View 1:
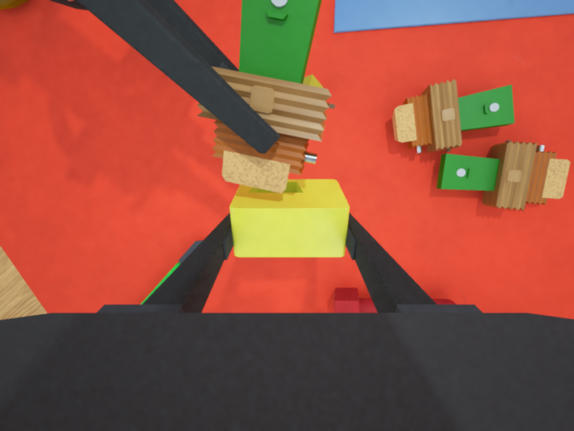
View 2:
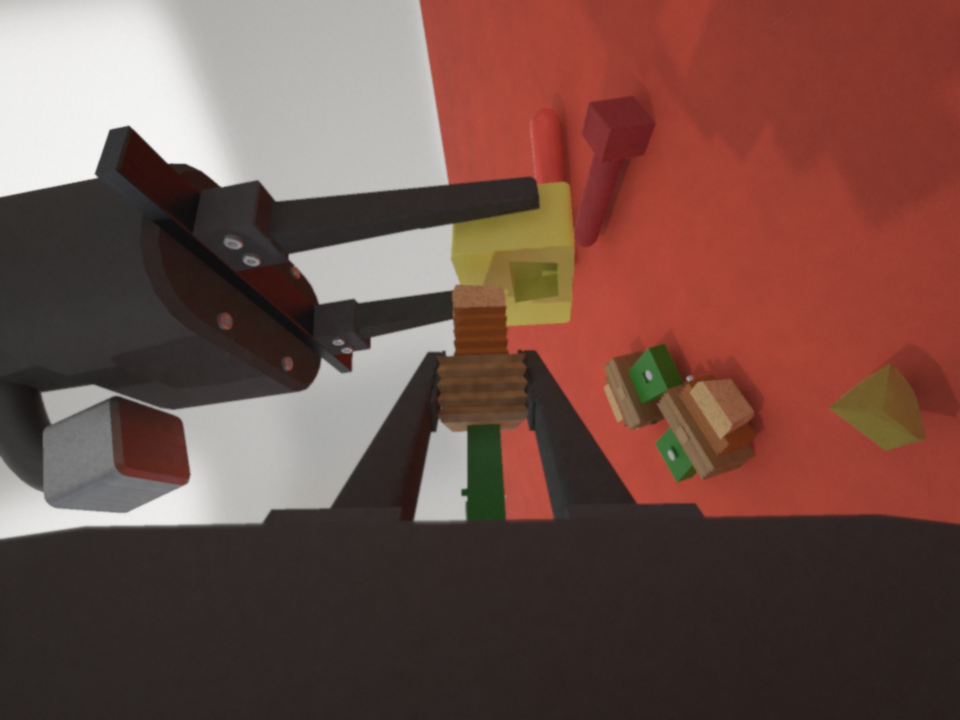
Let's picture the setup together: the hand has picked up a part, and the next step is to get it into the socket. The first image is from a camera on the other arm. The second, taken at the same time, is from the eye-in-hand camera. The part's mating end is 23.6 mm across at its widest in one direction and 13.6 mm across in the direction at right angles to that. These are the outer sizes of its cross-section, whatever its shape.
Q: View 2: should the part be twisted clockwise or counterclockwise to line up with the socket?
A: counterclockwise

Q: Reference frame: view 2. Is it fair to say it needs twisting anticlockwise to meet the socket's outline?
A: Yes

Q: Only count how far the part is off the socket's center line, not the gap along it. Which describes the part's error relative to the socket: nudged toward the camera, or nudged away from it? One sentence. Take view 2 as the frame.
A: It's nudged toward the camera.

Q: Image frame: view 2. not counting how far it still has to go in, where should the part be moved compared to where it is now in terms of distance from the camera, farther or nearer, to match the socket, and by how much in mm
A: farther, 5.0 mm

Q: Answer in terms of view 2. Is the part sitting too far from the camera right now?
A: No

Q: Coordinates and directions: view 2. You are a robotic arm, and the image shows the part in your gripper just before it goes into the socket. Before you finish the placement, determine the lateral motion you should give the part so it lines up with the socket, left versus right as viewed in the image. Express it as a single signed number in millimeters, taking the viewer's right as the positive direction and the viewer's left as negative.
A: +16.3 mm

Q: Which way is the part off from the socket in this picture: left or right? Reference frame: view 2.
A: left

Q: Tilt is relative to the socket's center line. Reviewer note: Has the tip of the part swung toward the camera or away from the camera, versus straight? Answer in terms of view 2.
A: The tip has swung 10° toward the camera.

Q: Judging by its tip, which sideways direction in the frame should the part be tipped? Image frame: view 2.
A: Right

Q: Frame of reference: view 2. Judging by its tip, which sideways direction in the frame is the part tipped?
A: Left

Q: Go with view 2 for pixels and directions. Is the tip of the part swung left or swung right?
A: It's swung left.
